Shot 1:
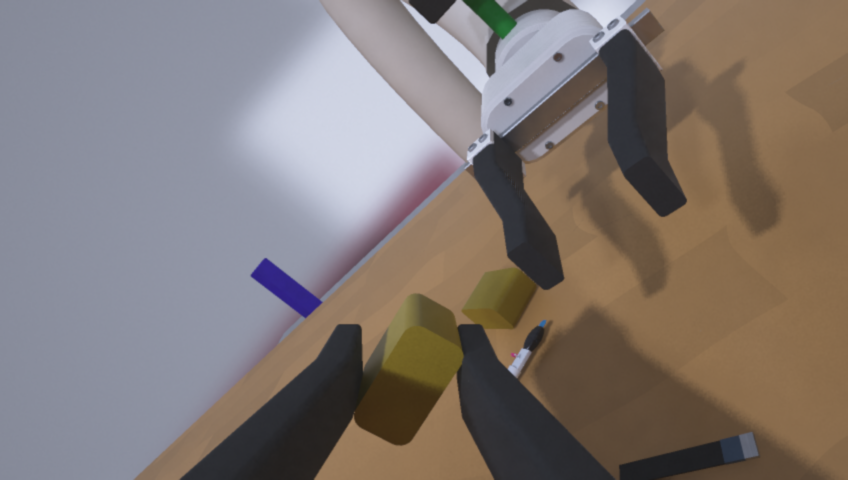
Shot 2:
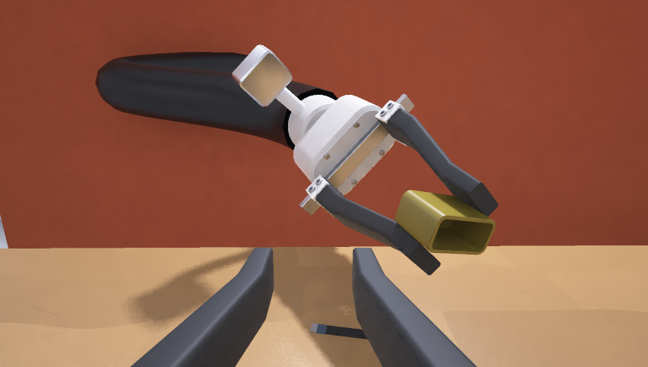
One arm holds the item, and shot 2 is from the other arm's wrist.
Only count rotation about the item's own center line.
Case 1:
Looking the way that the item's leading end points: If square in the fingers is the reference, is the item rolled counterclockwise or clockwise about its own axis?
Clockwise
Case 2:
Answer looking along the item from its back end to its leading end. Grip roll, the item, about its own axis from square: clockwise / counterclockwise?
Clockwise
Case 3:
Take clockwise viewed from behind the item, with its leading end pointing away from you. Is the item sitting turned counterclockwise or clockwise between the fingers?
Clockwise
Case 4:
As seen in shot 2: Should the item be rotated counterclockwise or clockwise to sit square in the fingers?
Clockwise
